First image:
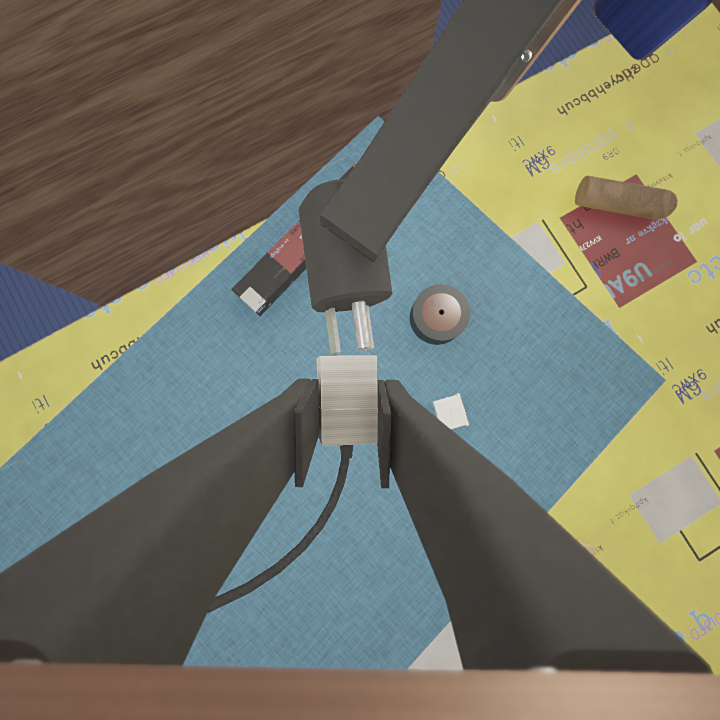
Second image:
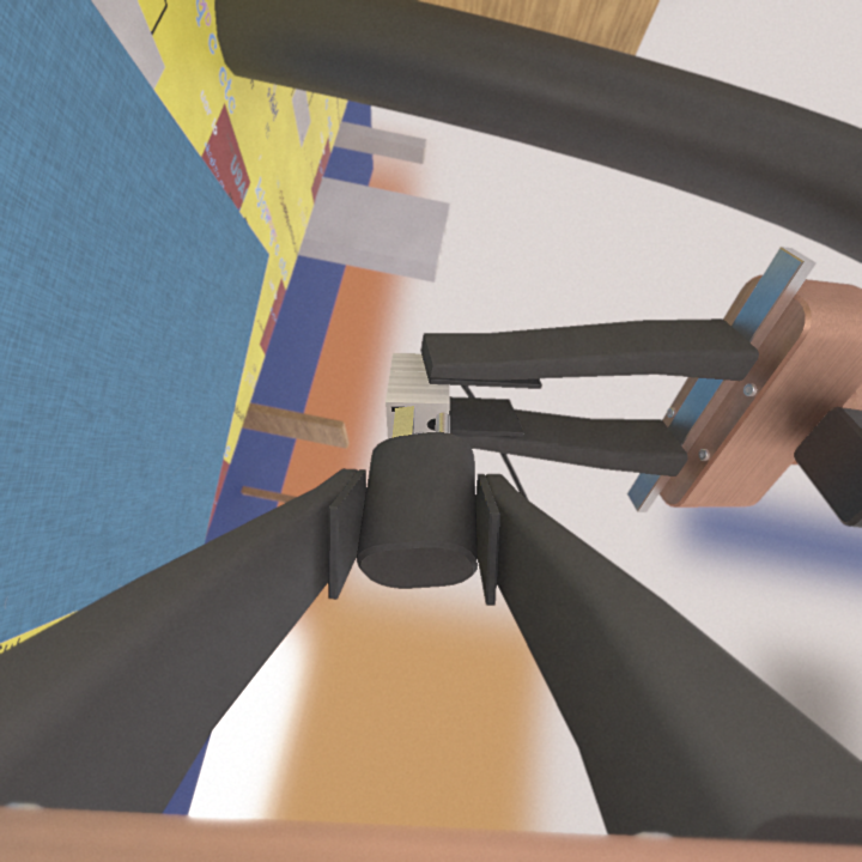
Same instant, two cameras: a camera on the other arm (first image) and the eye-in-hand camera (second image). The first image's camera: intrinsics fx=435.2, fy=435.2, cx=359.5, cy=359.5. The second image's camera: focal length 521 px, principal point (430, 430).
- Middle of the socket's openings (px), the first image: (344, 356)
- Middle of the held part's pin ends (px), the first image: (358, 350)
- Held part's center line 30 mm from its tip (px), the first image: (346, 264)
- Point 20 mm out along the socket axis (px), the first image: (343, 299)
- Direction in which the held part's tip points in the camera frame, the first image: [0.14, 0.99, -0.02]
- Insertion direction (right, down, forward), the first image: [0.02, 1.00, -0.03]
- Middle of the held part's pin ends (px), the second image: (425, 418)
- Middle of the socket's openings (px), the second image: (417, 424)
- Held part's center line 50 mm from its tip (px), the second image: (417, 557)
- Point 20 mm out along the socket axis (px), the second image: (414, 467)
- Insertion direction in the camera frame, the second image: [0.03, -0.67, 0.74]
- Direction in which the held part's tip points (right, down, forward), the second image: [0.04, -0.75, 0.66]
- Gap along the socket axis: 2.0 mm
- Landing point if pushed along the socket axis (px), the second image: (425, 414)
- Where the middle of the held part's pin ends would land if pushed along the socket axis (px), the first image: (358, 356)
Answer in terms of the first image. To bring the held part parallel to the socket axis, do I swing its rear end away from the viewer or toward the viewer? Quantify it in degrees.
Away, 1°
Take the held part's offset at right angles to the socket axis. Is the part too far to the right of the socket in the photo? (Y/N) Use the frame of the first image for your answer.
Y
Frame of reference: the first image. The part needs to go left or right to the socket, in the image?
Left
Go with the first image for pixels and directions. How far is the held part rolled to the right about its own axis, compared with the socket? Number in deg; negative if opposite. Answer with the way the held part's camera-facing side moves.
14
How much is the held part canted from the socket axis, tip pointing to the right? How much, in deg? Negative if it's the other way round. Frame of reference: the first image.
7
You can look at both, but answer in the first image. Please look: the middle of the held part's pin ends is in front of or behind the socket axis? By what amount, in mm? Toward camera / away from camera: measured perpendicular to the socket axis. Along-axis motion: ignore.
In front, 2.1 mm
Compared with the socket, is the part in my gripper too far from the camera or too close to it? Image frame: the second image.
It's too close to the camera.
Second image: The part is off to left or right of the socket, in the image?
Right
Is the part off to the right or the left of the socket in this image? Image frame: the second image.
The right
